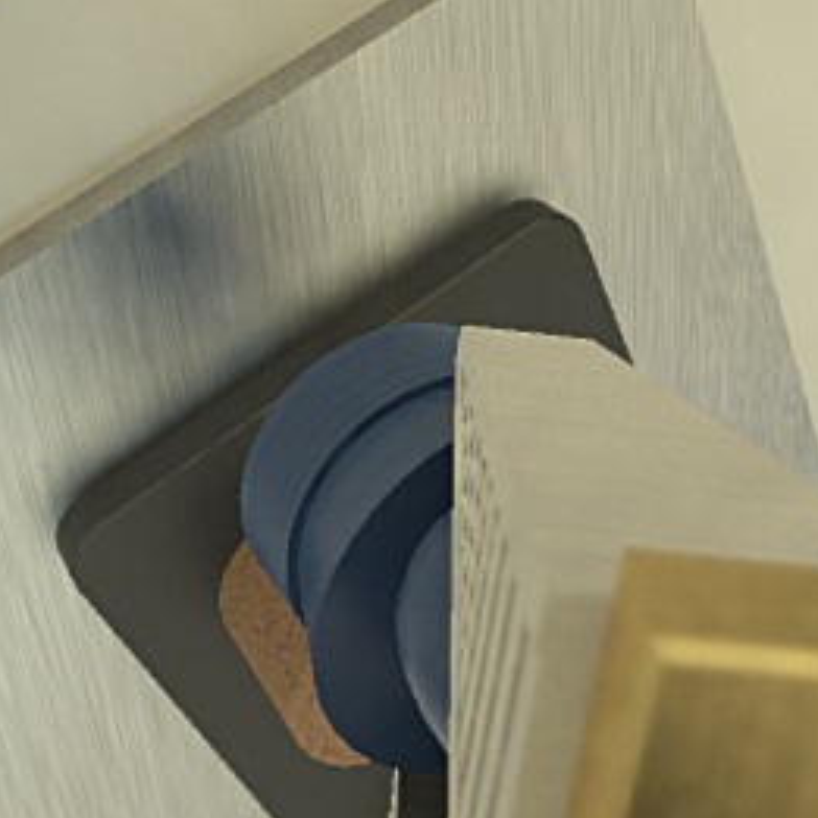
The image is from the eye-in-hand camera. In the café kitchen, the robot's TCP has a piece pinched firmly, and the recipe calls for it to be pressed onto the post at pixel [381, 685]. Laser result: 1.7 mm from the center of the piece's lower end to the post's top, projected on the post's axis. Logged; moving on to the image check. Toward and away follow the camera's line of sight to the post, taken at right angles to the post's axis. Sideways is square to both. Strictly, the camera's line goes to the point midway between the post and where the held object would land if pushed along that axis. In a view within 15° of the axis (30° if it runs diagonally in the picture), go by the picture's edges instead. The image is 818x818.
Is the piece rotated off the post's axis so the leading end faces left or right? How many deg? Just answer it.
0.1 degrees left
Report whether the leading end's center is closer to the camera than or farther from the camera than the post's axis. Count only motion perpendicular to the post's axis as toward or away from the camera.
closer
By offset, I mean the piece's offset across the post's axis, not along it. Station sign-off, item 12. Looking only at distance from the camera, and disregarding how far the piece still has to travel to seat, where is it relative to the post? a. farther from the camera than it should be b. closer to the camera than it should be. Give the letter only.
b
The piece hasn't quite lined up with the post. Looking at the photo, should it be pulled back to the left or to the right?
It should be pulled back to the left.
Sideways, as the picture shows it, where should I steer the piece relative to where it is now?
Further left
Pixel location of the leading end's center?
(388, 465)
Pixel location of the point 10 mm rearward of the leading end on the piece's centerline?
(428, 509)
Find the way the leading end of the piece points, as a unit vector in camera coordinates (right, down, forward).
[-0.48, -0.41, 0.78]
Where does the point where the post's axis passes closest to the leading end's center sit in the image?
(387, 692)
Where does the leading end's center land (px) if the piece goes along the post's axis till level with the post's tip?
(381, 459)
